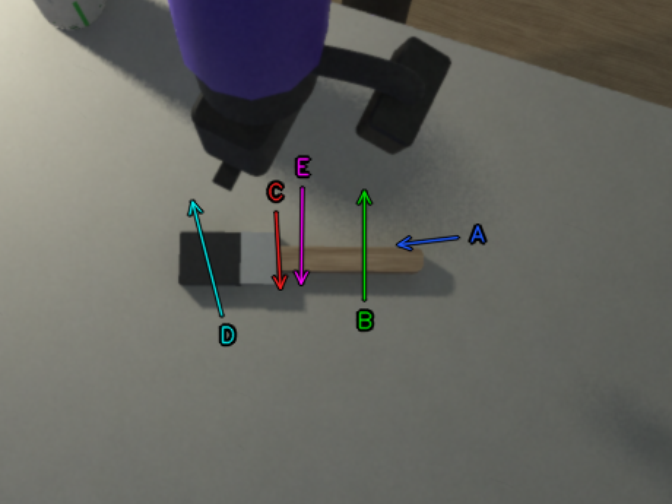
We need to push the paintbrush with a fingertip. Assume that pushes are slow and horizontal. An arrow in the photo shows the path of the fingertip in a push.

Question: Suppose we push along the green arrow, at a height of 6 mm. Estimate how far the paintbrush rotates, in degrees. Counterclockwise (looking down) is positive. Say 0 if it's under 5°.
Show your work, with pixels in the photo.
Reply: The push goes from [364, 299] to [364, 191].
In the photo, it goes mostly up.
The center of mass is at [281, 259].
The push's line passes right of the center of mass.
Pushing up, right of the center of mass, turns it counterclockwise.
Answer: 38
